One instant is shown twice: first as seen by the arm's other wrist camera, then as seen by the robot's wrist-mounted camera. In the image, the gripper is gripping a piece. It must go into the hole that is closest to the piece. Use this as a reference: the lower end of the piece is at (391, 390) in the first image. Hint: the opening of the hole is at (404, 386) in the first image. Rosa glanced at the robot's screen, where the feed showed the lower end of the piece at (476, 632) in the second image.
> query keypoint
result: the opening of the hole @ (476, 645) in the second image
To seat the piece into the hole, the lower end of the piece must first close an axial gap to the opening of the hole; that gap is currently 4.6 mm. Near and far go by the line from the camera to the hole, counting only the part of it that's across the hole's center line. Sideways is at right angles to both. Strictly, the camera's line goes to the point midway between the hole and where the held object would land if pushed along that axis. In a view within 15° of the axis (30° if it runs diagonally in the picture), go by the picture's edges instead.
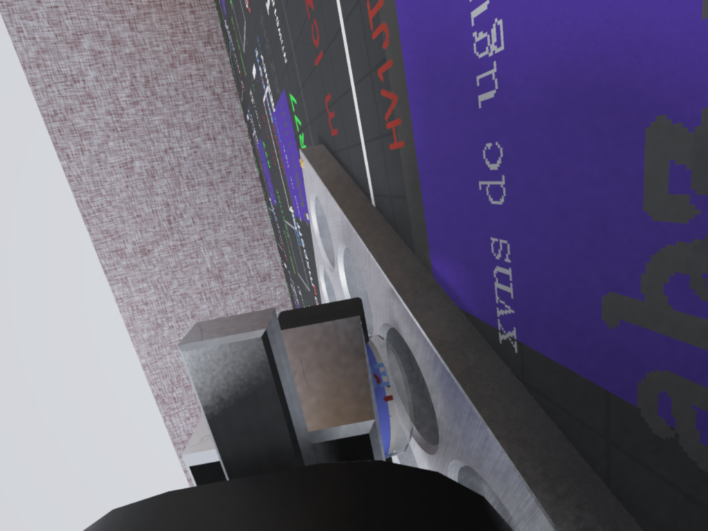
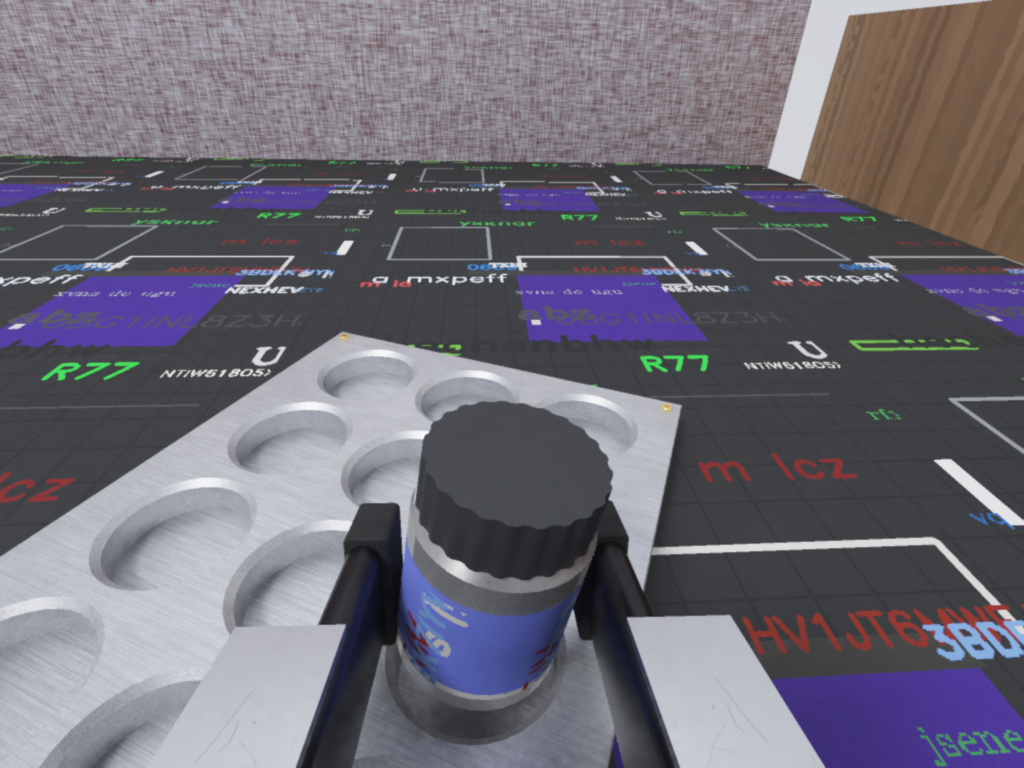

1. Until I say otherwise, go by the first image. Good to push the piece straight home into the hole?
Not yet. Tilt the piece's back end 7° down in the image and 5° away from the camera, pivoting on its leading end. Then guide it straight in.
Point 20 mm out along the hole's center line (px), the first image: (346, 407)
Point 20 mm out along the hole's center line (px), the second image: (475, 590)
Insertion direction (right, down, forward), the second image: [-0.02, 0.85, 0.53]
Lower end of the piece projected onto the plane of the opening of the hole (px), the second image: (476, 643)
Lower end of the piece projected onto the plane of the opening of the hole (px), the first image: (404, 385)
